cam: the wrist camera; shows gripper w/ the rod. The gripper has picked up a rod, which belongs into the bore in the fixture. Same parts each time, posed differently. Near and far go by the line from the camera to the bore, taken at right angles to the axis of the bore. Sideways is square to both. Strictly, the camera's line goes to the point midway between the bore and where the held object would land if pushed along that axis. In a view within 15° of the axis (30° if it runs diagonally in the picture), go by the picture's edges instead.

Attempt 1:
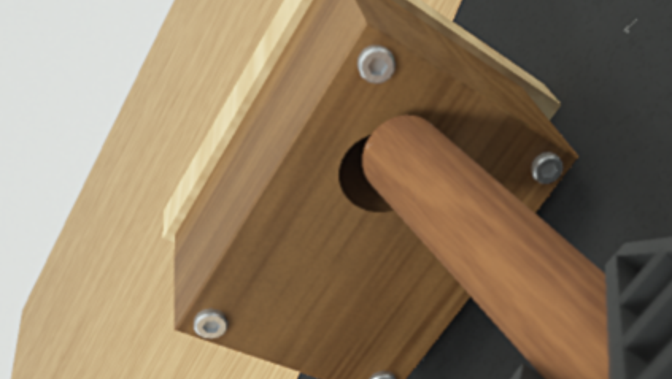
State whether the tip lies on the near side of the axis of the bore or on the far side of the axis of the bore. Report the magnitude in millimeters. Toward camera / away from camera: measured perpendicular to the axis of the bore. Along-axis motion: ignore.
near side, 4.5 mm

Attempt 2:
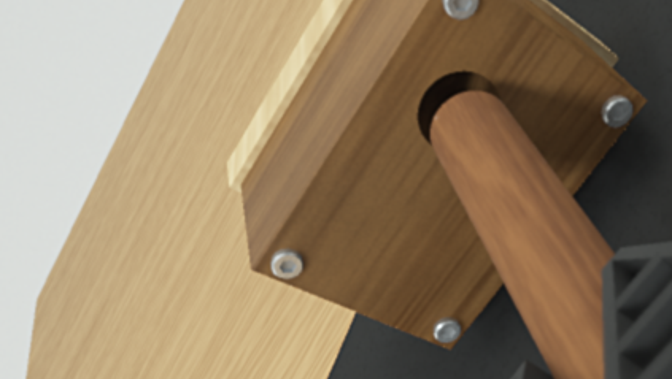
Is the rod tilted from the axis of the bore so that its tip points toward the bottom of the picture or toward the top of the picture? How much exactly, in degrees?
0°
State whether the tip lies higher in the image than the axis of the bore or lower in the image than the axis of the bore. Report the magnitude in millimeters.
0.0 mm

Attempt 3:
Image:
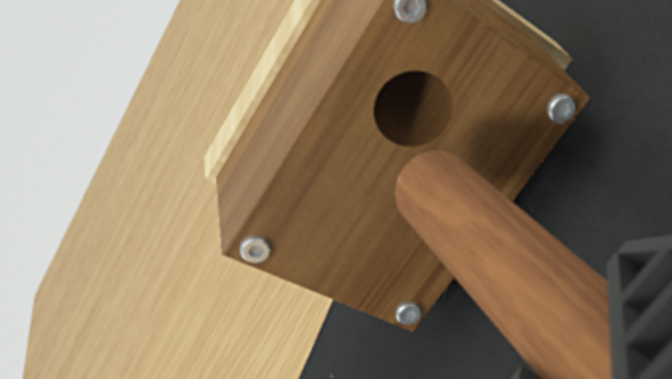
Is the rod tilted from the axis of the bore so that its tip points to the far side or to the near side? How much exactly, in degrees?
far side, 6°
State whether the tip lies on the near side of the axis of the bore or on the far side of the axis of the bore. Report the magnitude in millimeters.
far side, 5.0 mm

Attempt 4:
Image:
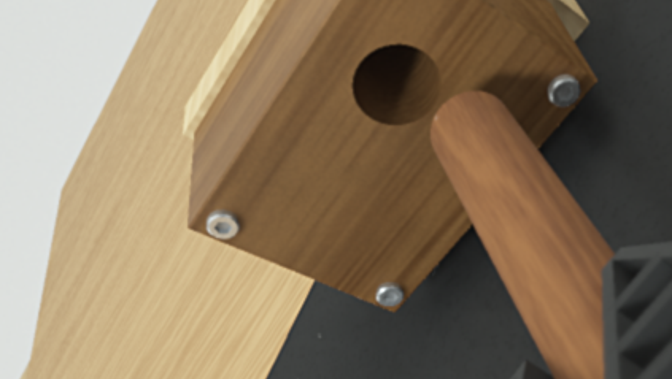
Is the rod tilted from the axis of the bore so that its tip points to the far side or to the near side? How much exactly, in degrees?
far side, 5°
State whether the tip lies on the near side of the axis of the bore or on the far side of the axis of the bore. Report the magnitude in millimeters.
far side, 7.5 mm

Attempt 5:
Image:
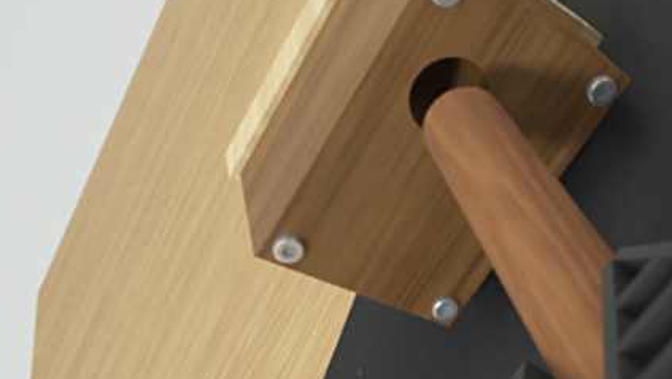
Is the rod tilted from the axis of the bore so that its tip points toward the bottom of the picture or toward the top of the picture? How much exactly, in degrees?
0°
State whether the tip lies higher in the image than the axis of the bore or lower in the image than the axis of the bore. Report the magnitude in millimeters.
higher, 1.4 mm

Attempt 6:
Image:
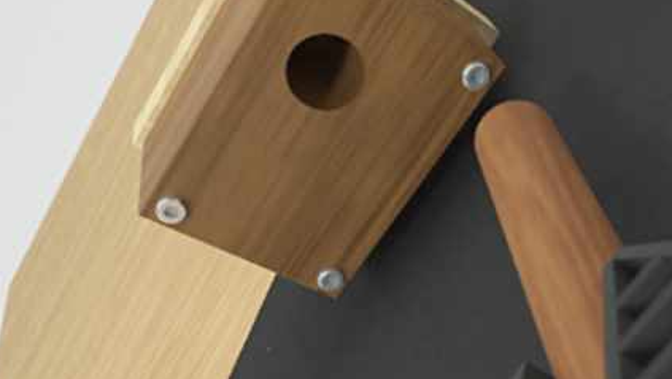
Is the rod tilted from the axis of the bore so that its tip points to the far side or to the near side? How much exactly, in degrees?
far side, 5°
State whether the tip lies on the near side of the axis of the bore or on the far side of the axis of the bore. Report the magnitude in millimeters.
far side, 15.1 mm

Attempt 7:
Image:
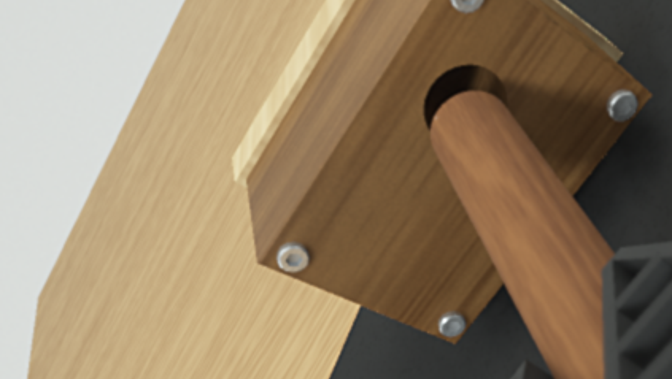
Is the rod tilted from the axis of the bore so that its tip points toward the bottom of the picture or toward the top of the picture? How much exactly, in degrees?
0°
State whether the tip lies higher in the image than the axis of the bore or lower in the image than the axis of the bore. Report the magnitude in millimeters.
lower, 0.8 mm

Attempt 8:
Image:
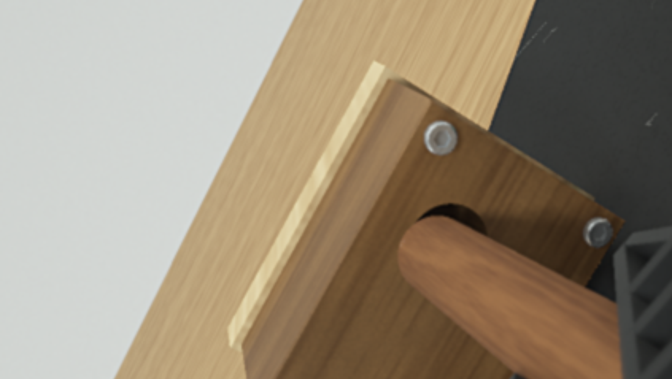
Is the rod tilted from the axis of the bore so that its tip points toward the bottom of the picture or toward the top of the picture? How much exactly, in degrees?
down, 5°
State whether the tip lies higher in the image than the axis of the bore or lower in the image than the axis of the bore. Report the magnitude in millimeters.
lower, 1.0 mm
